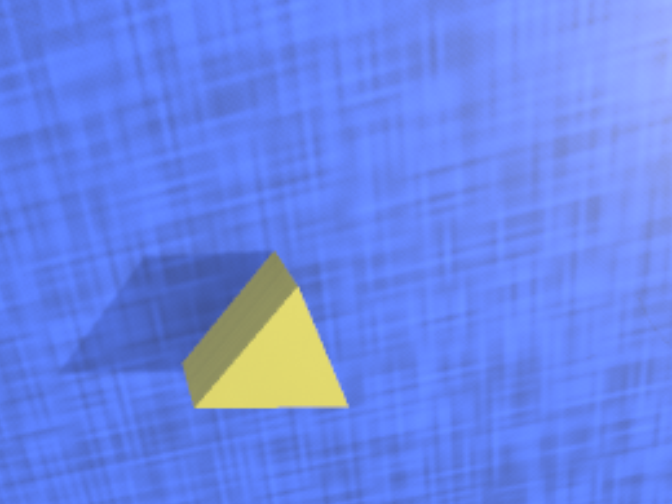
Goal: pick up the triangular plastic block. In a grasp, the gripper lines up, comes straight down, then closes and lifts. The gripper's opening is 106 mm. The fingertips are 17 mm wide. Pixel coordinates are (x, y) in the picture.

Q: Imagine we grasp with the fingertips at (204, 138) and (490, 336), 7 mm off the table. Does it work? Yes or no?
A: No
